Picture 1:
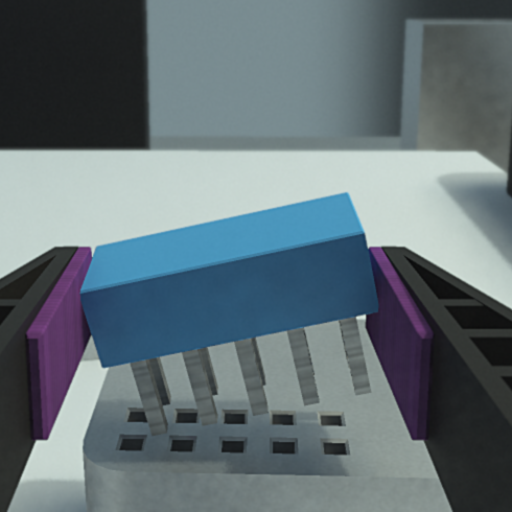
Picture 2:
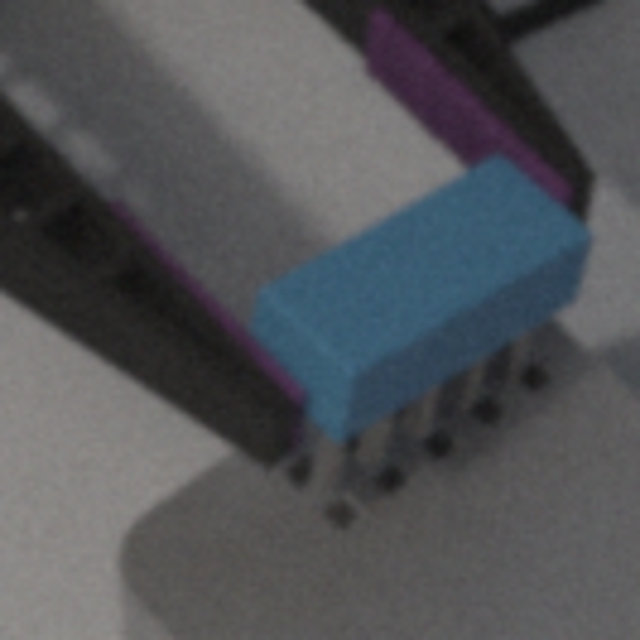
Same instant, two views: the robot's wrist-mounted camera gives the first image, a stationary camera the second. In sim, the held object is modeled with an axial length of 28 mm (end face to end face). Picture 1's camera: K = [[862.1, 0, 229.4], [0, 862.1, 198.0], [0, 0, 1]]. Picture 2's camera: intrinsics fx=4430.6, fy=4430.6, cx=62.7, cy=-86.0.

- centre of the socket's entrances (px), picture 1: (233, 430)
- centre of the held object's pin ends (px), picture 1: (259, 395)
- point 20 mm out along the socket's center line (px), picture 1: (233, 317)
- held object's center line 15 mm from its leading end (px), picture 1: (238, 313)
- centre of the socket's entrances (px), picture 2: (418, 421)
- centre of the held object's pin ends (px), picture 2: (393, 410)
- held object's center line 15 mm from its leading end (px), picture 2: (412, 330)
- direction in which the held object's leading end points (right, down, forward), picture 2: [-0.11, 0.74, 0.66]
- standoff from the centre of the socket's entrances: 6 mm
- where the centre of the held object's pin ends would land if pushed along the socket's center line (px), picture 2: (392, 437)
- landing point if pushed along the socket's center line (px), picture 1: (259, 431)
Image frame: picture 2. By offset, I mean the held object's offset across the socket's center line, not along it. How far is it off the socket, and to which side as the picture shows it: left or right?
3 mm to the left
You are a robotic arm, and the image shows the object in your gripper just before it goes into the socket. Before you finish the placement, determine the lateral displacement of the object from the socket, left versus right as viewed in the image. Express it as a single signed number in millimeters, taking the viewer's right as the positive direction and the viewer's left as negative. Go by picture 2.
-3 mm
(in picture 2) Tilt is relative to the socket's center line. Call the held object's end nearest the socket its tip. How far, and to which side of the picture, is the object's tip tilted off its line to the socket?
8° to the left
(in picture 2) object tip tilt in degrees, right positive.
-8
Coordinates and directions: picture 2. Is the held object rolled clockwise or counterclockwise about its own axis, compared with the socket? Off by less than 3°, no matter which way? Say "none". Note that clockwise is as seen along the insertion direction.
none
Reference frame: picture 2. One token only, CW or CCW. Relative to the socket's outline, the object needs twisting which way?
CW
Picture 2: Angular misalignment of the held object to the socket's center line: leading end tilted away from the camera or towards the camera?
towards
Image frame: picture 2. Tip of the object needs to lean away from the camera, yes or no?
Yes
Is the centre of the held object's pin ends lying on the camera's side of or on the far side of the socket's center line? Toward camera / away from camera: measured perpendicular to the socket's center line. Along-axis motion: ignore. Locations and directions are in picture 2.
camera's side
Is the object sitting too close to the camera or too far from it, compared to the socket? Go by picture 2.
Too close
